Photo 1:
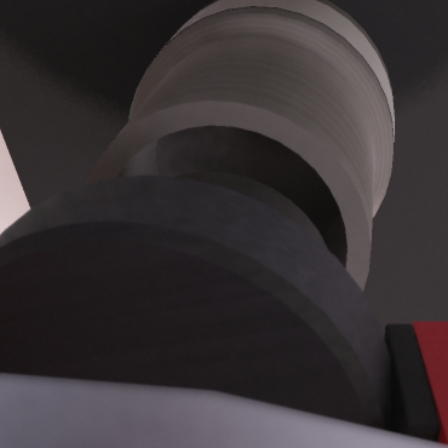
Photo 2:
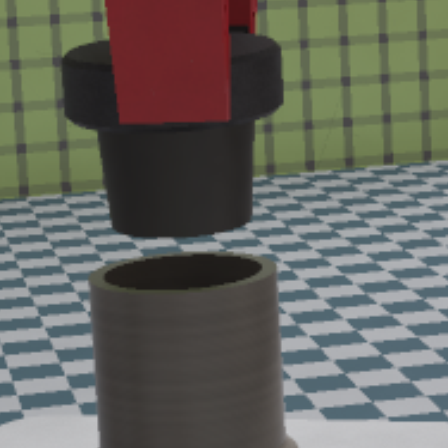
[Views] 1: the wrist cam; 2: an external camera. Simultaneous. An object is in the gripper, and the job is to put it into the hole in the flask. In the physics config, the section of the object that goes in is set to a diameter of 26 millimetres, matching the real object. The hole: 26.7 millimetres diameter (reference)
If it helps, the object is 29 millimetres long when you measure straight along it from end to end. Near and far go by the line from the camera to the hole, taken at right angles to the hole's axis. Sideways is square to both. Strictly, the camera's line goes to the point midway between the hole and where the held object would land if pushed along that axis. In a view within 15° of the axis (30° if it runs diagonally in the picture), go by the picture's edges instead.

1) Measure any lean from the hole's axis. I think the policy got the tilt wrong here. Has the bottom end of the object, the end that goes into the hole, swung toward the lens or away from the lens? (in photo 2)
away
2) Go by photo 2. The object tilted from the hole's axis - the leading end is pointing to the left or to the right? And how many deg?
0°
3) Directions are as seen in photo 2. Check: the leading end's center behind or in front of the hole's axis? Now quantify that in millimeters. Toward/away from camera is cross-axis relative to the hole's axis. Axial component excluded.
0.9 mm behind
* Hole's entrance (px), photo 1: (223, 248)
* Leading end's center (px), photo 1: (219, 285)
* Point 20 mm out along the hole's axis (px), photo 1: (189, 338)
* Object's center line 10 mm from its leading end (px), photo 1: (198, 332)
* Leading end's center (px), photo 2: (181, 221)
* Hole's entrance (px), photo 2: (182, 271)
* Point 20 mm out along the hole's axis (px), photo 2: (176, 153)
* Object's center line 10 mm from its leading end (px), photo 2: (178, 162)
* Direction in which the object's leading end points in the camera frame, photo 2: [0.05, 0.98, 0.19]
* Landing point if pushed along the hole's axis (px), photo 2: (184, 270)
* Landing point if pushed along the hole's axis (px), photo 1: (231, 251)
